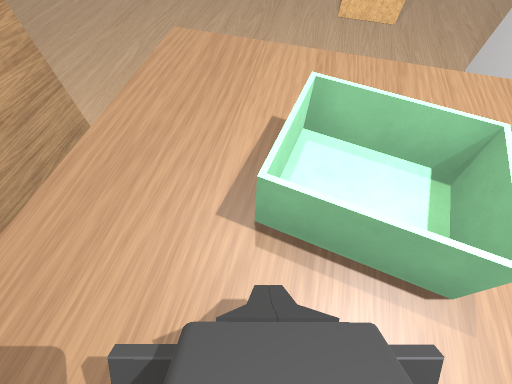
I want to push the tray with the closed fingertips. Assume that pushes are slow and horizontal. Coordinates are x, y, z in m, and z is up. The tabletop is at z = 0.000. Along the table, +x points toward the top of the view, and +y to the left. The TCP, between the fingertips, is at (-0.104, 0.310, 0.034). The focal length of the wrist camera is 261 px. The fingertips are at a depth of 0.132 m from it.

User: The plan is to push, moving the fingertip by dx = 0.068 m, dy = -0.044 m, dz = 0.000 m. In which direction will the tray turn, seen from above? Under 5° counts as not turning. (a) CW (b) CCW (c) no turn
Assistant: a
